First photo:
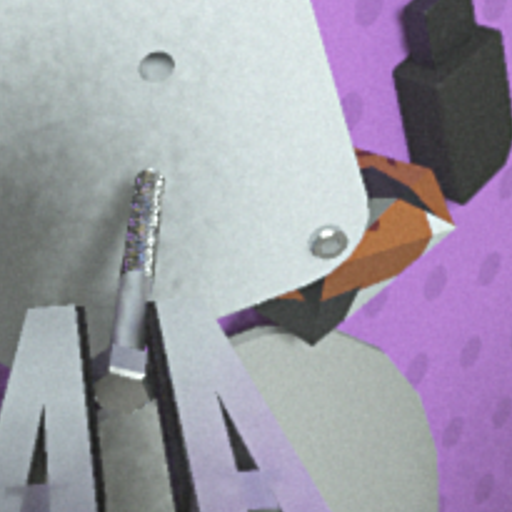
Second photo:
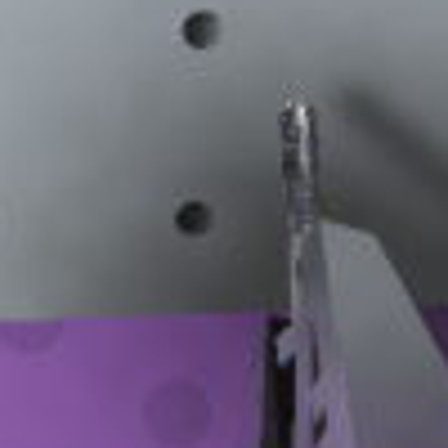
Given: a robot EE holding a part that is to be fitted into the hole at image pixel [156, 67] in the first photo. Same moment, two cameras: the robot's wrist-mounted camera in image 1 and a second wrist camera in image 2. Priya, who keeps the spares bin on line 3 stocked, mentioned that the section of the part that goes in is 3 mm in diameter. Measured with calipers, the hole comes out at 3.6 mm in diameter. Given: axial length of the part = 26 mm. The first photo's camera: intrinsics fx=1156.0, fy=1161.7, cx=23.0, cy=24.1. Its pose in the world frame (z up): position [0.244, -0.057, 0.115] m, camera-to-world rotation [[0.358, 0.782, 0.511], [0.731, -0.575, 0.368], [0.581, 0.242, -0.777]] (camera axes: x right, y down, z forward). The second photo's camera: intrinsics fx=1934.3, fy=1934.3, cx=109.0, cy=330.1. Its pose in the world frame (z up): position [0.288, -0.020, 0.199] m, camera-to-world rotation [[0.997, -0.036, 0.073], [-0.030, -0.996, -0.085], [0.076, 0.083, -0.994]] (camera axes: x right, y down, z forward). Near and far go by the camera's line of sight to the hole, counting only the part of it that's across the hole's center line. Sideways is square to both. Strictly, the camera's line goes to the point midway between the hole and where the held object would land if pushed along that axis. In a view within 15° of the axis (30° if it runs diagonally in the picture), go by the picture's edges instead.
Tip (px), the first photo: [150, 180]
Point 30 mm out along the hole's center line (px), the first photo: [248, 279]
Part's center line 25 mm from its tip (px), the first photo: [121, 383]
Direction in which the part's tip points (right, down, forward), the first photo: [0.18, -0.52, 0.84]
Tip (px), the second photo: [297, 114]
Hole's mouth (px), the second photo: [202, 30]
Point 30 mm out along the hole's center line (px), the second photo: [252, 217]
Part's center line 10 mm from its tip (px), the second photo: [303, 205]
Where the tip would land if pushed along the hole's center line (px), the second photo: [285, 76]
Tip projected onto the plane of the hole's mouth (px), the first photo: [135, 139]
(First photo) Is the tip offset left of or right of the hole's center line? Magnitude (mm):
Left, 5 mm
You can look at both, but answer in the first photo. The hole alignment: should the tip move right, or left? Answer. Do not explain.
Right
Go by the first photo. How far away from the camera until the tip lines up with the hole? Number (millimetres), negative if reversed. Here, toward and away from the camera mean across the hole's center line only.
-7
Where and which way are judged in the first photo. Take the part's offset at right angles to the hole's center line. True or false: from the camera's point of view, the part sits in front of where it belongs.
False
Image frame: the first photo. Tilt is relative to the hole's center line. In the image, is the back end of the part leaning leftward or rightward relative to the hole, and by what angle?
Leftward, 17°
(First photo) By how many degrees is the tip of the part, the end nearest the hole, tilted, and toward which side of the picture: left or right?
17° to the right
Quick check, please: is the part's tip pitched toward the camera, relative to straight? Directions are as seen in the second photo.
Yes
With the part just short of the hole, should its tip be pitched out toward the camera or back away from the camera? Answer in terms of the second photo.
Back away from the camera
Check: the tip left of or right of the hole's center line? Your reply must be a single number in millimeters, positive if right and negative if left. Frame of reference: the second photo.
+6
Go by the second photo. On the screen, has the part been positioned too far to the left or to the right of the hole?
It has been positioned too far to the right.
